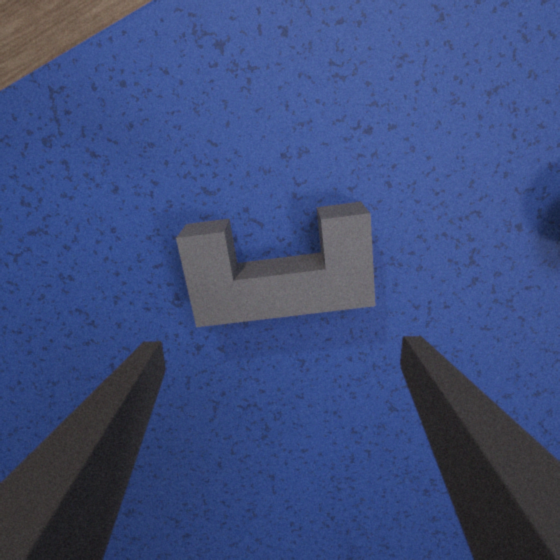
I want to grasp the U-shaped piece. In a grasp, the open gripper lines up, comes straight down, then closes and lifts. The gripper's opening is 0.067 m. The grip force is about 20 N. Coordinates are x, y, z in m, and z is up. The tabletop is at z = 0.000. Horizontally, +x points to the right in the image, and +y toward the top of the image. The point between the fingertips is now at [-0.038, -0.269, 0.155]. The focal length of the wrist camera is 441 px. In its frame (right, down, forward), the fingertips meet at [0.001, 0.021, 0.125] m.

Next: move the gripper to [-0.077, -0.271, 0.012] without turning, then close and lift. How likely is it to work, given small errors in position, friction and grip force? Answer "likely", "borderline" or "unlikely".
likely

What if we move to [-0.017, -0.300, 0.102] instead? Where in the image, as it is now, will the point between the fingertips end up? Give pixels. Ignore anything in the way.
[332, 347]

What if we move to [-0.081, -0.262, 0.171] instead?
[107, 362]
